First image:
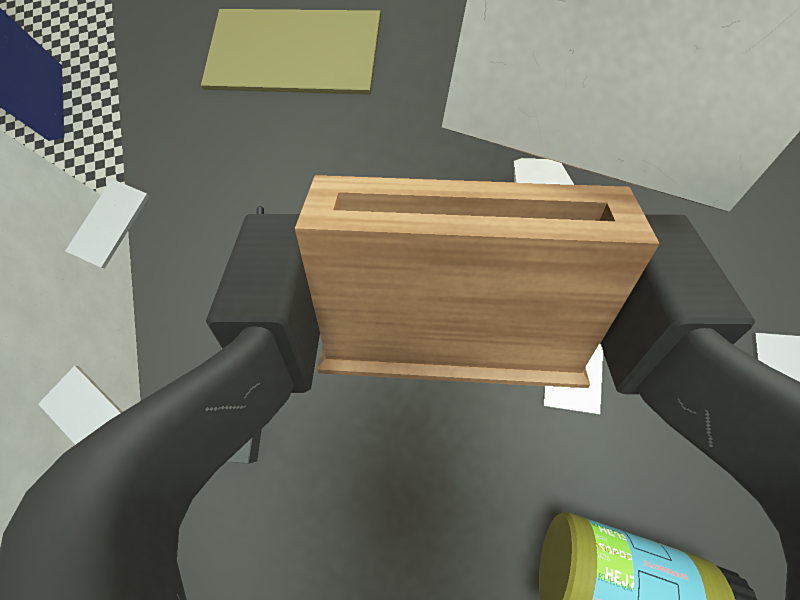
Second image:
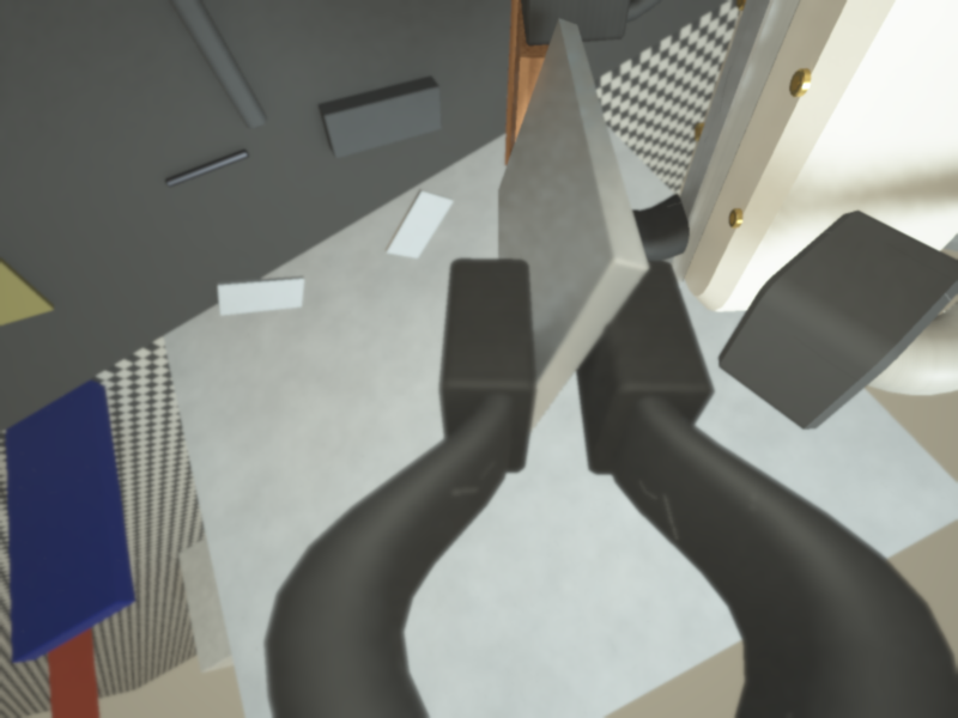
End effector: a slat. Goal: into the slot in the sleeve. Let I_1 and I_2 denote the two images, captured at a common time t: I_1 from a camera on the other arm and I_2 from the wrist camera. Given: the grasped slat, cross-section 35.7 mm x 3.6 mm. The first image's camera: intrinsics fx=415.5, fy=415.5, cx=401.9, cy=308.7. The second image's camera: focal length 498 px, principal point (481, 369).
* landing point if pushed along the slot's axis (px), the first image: (566, 197)
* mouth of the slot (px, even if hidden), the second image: (540, 157)
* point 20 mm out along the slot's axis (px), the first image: (497, 29)
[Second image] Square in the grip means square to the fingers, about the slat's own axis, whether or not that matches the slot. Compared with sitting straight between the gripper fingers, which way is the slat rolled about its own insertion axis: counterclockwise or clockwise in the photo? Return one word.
clockwise
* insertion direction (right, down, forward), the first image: [0.00, 0.66, 0.75]
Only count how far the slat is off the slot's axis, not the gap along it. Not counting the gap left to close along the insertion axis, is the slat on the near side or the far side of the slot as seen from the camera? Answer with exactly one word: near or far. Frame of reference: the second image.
near
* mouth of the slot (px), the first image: (471, 206)
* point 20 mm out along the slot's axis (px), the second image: (543, 215)
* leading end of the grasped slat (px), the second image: (532, 117)
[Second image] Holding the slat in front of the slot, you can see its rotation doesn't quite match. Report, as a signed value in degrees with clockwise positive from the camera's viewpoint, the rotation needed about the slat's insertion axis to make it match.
-16 degrees
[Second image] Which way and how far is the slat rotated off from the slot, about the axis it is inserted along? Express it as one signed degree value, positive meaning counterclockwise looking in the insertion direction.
-16°
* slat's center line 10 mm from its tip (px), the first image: (620, 77)
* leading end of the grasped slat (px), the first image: (579, 162)
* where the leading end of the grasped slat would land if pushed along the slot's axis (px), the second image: (532, 103)
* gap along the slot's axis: 5.1 mm
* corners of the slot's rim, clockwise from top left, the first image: (338, 192), (607, 202), (615, 221), (333, 210)
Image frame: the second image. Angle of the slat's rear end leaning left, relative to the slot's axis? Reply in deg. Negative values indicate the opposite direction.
-1
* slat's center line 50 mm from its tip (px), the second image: (547, 274)
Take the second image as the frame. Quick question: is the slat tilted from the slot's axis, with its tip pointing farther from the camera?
yes
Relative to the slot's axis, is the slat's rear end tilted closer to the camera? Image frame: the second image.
yes
